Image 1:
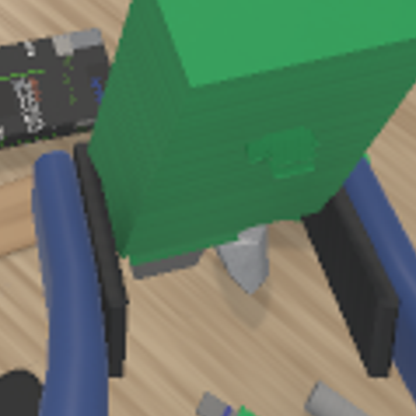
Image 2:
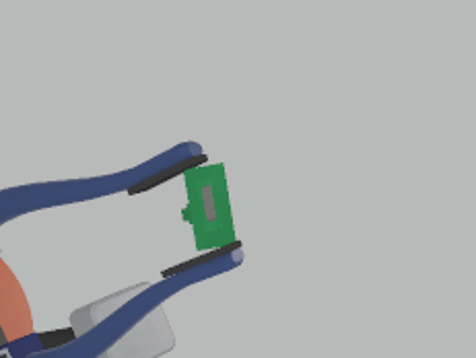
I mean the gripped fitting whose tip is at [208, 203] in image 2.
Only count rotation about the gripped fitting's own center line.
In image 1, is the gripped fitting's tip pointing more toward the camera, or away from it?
away
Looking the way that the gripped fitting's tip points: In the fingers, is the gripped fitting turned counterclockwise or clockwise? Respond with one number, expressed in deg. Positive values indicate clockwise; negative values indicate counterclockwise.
-13
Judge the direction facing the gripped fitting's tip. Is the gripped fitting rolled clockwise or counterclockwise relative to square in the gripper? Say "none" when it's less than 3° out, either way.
clockwise
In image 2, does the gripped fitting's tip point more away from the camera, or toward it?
toward
